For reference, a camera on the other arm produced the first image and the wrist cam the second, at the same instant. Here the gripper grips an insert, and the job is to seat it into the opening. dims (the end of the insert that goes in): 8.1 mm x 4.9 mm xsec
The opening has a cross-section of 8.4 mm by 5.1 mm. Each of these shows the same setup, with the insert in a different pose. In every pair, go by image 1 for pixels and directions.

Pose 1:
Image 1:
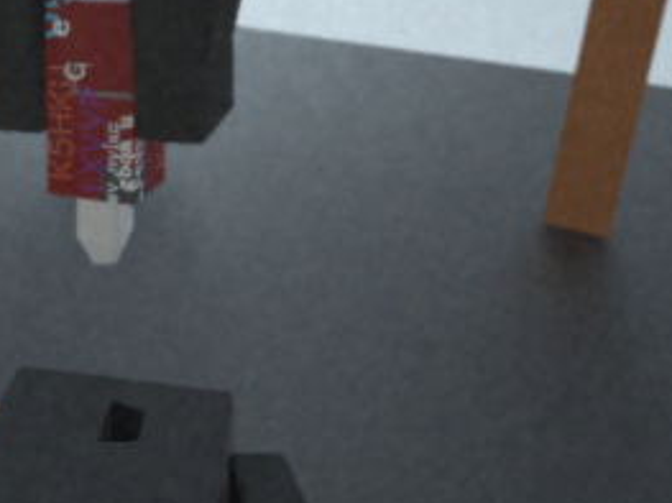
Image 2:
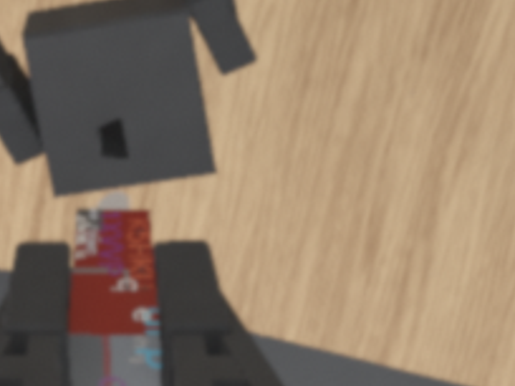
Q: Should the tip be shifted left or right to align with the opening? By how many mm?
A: 0.6 mm right
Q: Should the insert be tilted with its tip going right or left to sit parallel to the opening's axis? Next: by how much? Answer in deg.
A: 4.0° right
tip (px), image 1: (107, 259)
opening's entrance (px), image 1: (122, 423)
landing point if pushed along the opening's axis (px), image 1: (119, 432)

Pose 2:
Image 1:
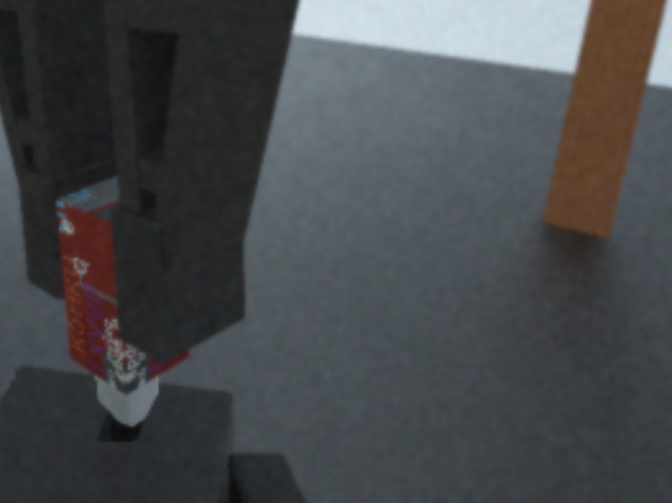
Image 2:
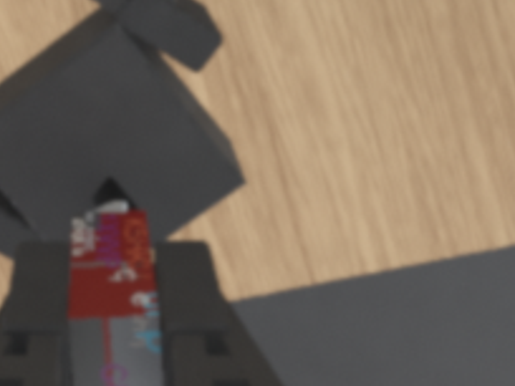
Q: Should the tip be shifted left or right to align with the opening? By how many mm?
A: 1.4 mm left
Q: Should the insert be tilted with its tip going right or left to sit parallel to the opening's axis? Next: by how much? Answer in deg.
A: 0.0°
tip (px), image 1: (133, 418)
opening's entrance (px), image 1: (122, 423)
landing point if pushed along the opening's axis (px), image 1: (133, 421)

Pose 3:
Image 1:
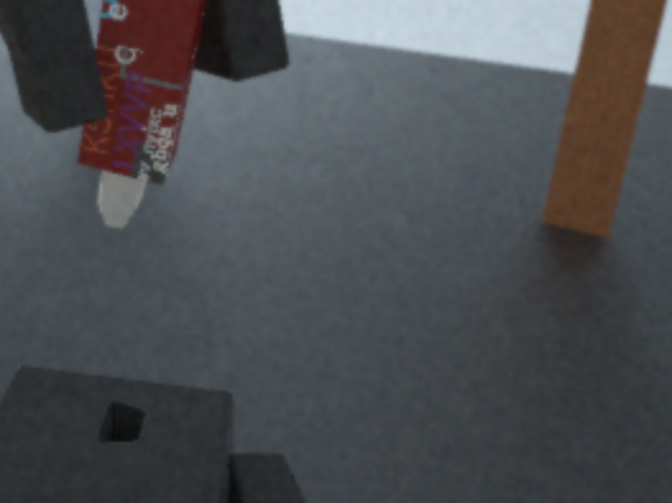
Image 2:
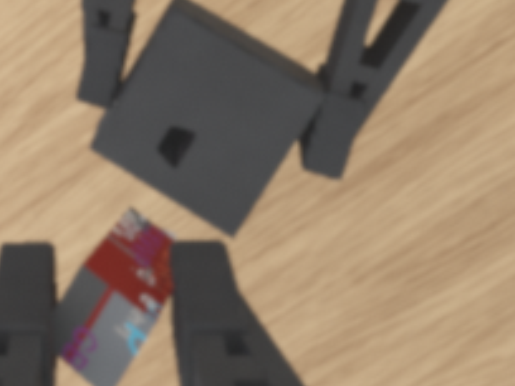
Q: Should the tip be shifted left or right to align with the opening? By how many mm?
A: 1.0 mm left
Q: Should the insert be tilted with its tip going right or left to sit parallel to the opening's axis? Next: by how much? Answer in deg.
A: 12.4° right
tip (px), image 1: (117, 221)
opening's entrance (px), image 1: (122, 423)
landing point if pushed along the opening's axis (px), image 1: (128, 397)
